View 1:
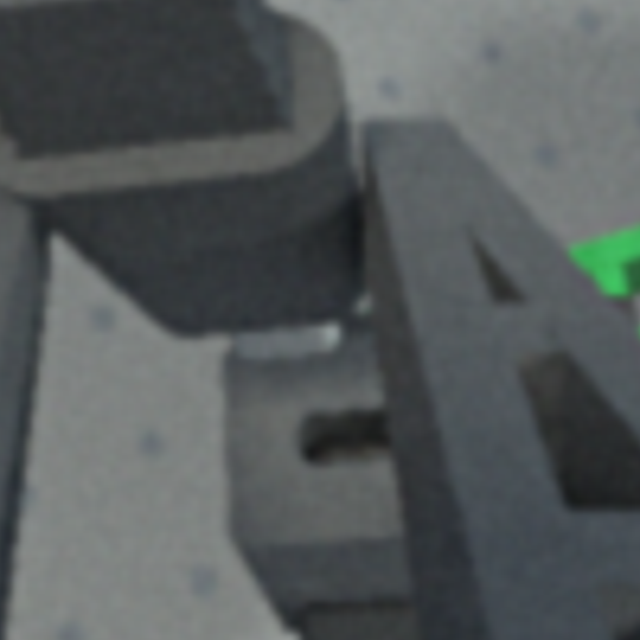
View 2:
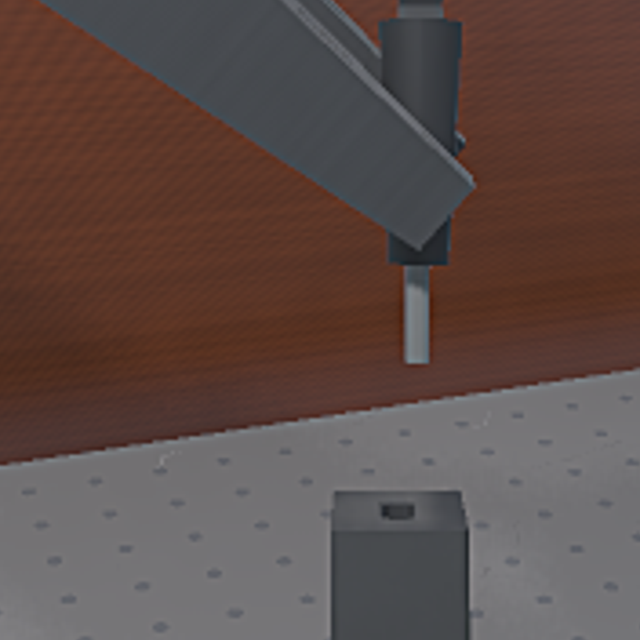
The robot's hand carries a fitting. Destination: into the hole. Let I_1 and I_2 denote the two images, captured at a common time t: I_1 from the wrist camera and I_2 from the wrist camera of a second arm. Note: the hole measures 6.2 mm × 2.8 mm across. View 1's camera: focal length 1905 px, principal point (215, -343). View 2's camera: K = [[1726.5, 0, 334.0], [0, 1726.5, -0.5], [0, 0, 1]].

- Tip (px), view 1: (287, 337)

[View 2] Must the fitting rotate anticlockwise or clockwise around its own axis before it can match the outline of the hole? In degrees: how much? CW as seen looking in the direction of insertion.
Anticlockwise, 1°

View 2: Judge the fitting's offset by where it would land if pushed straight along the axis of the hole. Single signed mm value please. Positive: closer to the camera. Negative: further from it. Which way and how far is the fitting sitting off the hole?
-2.0

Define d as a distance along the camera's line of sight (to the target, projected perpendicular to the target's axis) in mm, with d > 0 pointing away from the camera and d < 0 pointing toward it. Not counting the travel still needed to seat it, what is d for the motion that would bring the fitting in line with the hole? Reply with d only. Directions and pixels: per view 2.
-2.0
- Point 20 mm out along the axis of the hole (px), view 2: (396, 268)
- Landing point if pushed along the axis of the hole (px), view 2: (418, 504)
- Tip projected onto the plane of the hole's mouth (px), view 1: (313, 405)
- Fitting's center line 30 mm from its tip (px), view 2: (420, 10)
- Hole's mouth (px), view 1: (350, 434)

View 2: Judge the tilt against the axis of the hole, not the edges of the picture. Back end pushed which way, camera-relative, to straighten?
Toward the camera.

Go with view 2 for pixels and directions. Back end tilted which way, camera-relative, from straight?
Away from the camera.
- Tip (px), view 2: (417, 360)
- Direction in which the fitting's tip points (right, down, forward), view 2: [-0.02, 0.99, -0.13]
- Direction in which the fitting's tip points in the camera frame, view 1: [0.22, 0.61, 0.76]
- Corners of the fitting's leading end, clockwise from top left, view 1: (237, 323), (337, 313), (339, 351), (237, 360)

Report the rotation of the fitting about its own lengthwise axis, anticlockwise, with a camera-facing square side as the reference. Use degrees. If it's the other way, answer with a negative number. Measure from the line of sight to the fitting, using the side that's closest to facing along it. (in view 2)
0
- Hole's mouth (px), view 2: (398, 509)
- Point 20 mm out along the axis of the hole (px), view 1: (310, 315)
